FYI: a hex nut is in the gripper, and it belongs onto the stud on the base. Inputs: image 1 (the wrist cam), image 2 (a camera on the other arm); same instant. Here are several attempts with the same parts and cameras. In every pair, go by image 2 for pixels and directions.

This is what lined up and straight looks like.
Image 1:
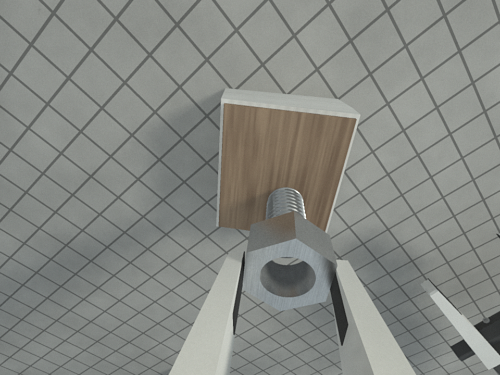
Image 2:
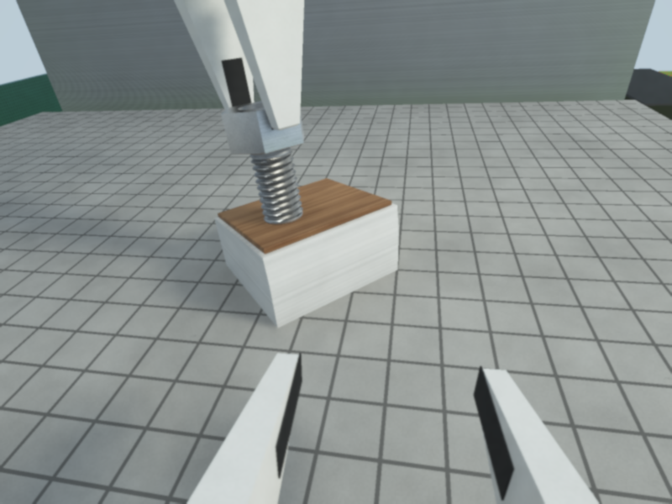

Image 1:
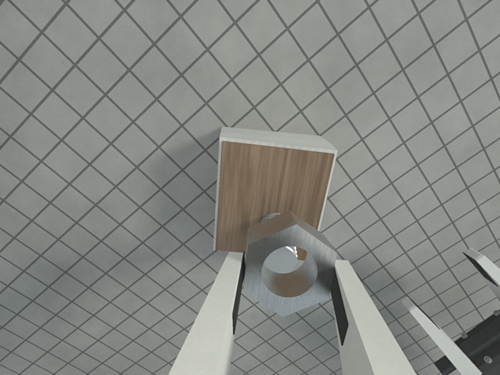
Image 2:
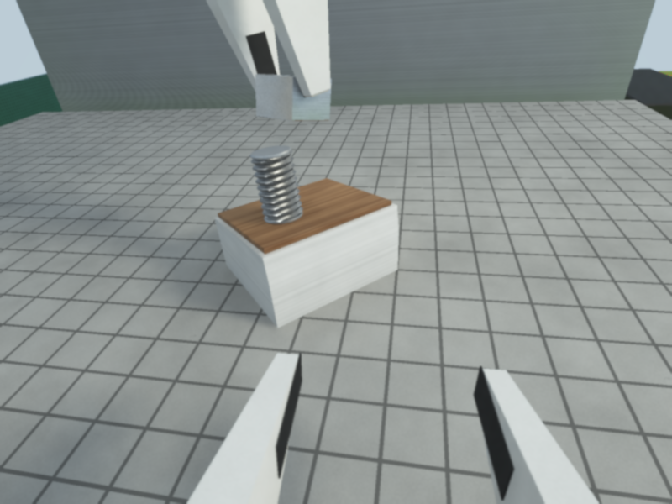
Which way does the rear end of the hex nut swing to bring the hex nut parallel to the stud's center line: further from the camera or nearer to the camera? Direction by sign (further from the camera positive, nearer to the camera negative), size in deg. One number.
-1.9
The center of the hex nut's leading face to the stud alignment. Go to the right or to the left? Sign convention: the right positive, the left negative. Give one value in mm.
-16.2
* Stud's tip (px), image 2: (270,150)
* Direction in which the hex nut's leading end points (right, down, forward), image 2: [-0.05, 0.91, 0.41]

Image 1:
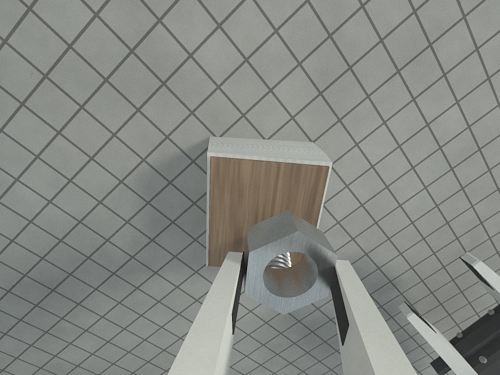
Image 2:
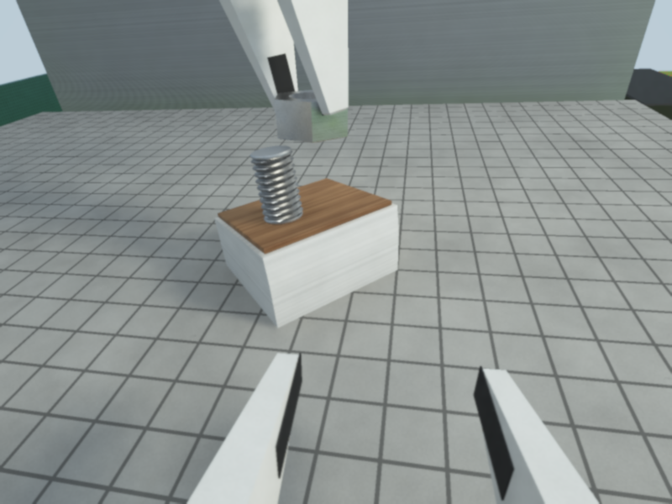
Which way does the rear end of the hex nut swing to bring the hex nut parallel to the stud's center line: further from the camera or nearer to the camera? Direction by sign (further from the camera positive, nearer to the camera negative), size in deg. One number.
2.7
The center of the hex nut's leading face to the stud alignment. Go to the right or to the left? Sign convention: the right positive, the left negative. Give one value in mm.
-25.1
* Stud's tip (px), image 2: (270,150)
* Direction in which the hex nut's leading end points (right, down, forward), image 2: [0.01, 0.87, 0.49]

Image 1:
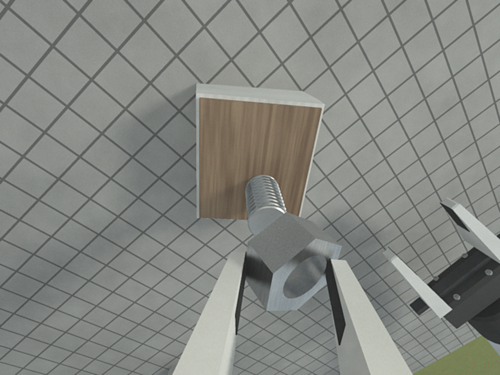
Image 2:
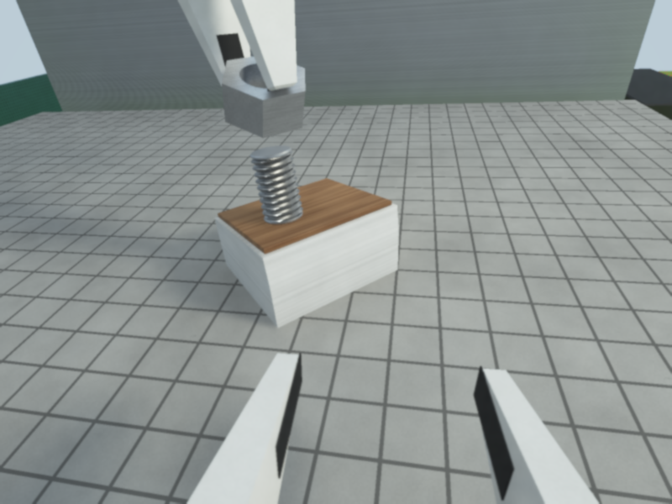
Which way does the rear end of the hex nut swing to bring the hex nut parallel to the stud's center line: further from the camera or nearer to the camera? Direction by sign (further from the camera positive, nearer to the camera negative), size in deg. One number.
25.2
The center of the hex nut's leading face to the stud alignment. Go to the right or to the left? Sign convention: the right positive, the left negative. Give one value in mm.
-1.3
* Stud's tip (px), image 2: (270,150)
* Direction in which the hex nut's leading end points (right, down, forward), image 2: [-0.13, 0.63, 0.76]
